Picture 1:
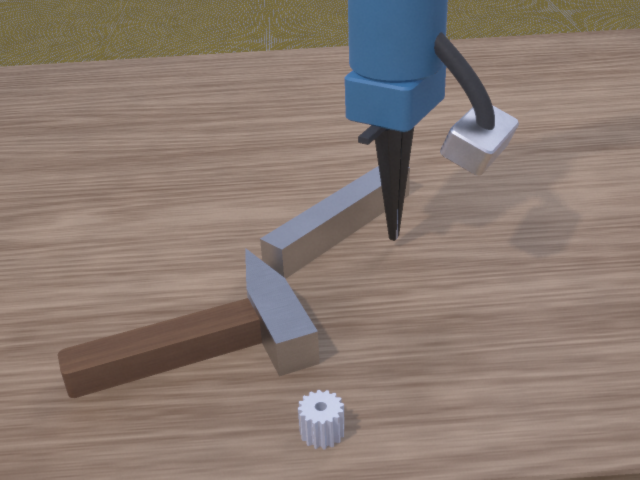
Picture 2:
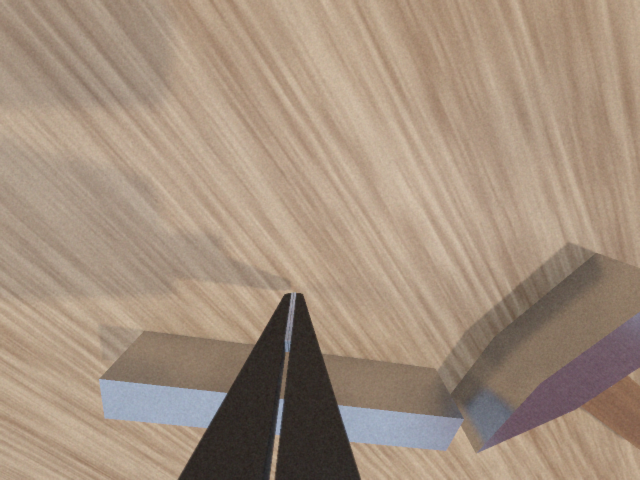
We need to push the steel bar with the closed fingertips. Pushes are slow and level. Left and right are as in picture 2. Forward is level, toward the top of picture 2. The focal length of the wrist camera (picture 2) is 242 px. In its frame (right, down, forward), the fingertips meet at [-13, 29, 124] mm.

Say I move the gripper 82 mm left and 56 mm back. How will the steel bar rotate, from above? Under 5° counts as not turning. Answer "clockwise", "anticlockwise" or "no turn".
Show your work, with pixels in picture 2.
The push goes from [294, 296] to [155, 382].
In picture 2, it goes mostly left.
The center of mass is at [292, 389]. Projected to the push's height, it's at [293, 378].
The push's line passes above the center of mass.
Pushing left, above the center of mass, turns it counterclockwise.
Answer: anticlockwise
